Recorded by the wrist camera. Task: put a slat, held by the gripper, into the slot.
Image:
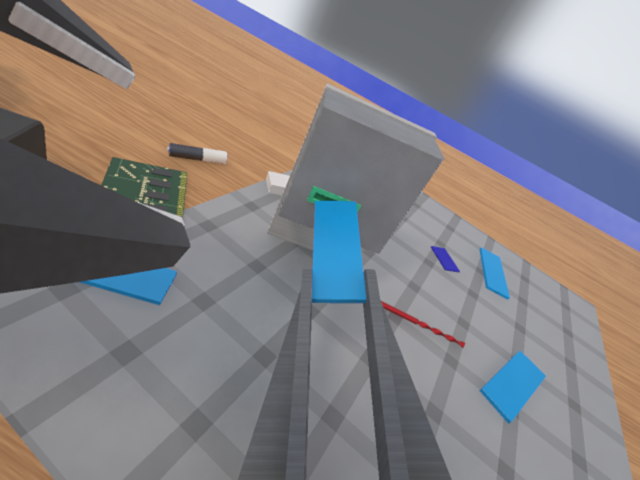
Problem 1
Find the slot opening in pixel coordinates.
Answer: (333, 203)
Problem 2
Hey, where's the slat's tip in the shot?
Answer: (335, 203)
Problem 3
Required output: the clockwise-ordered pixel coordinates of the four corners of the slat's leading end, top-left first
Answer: (315, 200), (355, 201), (355, 205), (315, 204)
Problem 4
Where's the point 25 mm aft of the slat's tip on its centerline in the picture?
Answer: (336, 233)
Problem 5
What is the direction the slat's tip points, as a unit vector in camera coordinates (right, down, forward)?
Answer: [0.01, -0.68, 0.74]
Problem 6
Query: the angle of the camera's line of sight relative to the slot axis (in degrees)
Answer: 31.3
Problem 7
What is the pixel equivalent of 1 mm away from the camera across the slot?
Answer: 1.5
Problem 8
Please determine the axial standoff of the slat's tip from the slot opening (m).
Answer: 0.0035
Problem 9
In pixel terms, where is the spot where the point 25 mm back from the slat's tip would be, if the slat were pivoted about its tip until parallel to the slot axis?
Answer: (333, 229)
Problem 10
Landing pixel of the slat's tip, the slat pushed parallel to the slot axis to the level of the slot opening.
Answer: (335, 199)
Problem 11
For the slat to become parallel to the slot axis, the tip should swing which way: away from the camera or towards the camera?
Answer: away
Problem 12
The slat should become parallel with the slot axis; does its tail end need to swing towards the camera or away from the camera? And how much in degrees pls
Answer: 5.9° towards
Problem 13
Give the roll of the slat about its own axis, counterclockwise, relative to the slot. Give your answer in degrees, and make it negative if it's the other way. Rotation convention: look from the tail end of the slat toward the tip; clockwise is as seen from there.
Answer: 21.7
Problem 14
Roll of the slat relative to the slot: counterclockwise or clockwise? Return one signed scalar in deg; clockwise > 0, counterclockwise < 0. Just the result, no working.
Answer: -21.7
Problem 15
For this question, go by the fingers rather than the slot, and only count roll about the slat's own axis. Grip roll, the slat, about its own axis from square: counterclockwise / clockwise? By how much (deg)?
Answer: 0.0°
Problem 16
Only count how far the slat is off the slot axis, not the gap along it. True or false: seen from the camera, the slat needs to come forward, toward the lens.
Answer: False
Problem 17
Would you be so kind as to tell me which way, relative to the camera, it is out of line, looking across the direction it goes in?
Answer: Toward the camera
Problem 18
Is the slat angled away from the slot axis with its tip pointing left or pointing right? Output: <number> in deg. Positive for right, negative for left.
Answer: -4.2
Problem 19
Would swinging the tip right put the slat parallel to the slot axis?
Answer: yes
